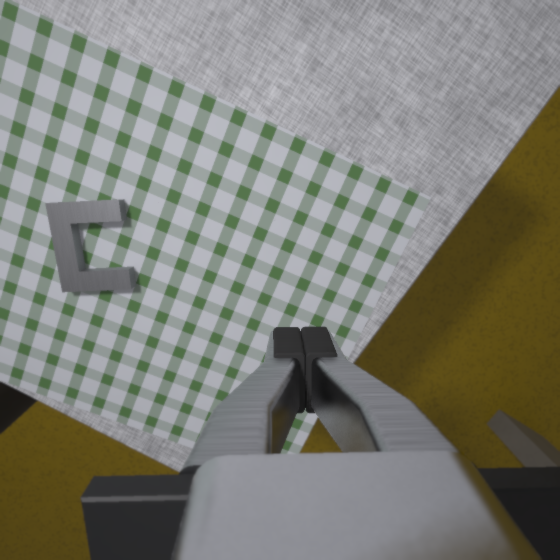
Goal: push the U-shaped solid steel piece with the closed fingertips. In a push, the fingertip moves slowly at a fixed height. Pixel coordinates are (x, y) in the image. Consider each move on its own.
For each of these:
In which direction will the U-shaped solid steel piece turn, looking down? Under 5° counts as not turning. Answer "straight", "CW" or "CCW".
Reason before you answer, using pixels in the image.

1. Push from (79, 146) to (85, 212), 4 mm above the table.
Center of mass: (86, 246)
Looking along the push, its line passes 1 mm left of the center of mass.
That leaves almost no lever to turn it.
Answer: straight

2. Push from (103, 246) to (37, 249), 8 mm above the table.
Center of mass: (86, 246)
The line of the push goes through the center of mass.
That leaves almost no lever to turn it.
Answer: straight

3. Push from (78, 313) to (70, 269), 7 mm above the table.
Center of mass: (86, 246)
Looking along the push, its line passes 17 mm left of the center of mass.
Pushing on the left turns it clockwise.
Answer: CW

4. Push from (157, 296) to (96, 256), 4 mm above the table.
Center of mass: (86, 246)
Looking along the push, its line passes 3 mm left of the center of mass.
The fingertip meets that side 39° from head-on, so it slides along it, and the force ends up left of the center of mass.
That turns it clockwise.
Answer: CW

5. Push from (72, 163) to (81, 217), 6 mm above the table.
Center of mass: (86, 246)
The line of the push goes through the center of mass.
That leaves almost no lever to turn it.
Answer: straight

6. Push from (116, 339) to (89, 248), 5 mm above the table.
Center of mass: (86, 246)
Looking along the push, its line passes 1 mm right of the center of mass.
That leaves almost no lever to turn it.
Answer: straight
